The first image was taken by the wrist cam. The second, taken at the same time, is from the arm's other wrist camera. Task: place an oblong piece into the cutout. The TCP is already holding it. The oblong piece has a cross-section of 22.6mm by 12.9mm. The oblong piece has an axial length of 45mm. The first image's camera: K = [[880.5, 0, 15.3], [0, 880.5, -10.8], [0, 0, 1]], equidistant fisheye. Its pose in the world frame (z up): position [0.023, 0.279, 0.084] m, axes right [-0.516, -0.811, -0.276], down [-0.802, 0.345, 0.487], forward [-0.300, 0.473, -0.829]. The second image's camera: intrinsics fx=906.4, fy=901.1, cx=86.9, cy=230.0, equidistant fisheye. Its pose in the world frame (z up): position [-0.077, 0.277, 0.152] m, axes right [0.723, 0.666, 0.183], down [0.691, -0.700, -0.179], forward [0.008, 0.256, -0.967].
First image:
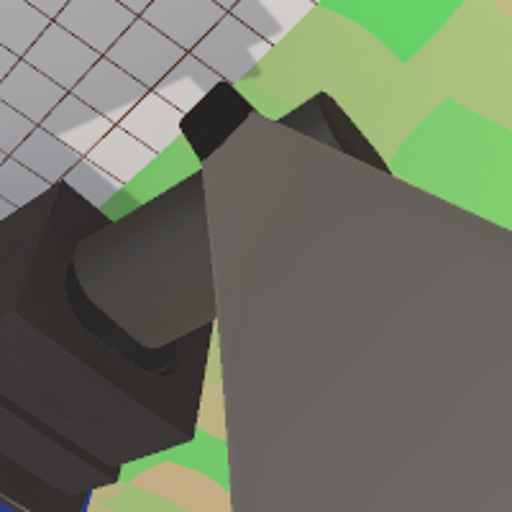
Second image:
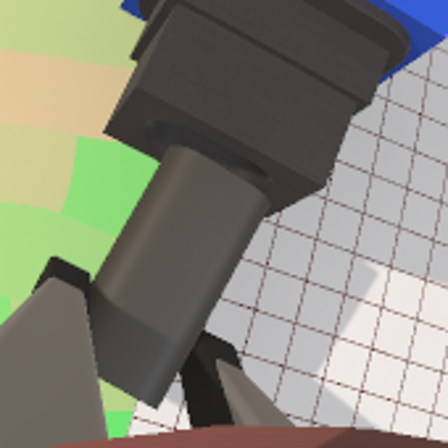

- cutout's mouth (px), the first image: [127, 309]
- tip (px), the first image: [121, 294]
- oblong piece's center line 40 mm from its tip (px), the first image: [335, 171]
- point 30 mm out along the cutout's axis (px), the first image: [273, 232]
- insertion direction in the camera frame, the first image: [-0.62, 0.57, 0.54]
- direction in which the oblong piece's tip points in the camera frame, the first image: [-0.69, 0.57, 0.44]
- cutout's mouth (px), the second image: [207, 158]
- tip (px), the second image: [219, 176]
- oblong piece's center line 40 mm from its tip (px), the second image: [117, 358]
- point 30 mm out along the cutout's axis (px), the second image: [144, 297]
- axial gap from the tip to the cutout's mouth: 0.2 cm
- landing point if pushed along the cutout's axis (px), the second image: [224, 166]
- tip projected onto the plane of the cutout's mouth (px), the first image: [111, 299]
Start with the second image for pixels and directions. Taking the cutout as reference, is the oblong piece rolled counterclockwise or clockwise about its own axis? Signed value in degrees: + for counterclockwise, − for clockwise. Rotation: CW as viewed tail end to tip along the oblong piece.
-1
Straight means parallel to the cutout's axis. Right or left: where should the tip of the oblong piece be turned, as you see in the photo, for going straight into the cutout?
left
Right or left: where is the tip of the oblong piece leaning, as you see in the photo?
right
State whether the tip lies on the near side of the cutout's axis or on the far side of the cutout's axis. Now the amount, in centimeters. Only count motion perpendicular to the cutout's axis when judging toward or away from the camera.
0.0 cm
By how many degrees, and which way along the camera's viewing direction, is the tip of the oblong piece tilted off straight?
5° toward the camera
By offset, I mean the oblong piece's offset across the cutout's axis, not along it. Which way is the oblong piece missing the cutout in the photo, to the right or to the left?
It's missing it to the right.
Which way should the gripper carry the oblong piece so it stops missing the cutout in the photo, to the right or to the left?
It should carry it to the left.
